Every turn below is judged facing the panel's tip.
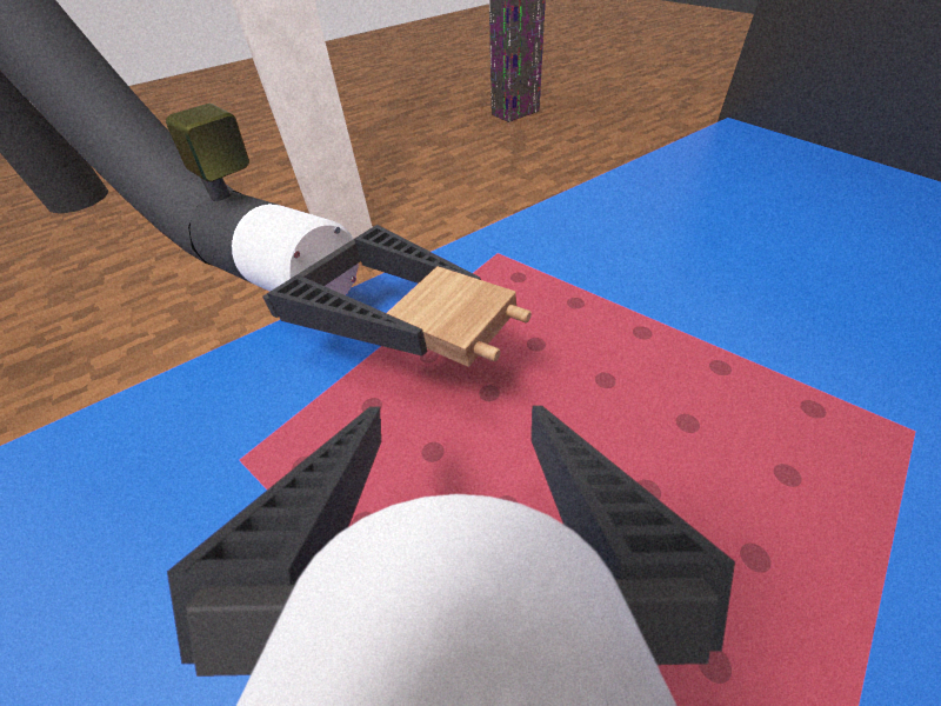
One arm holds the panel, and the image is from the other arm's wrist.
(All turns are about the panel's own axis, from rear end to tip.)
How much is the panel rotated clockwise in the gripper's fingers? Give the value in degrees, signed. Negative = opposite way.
-5
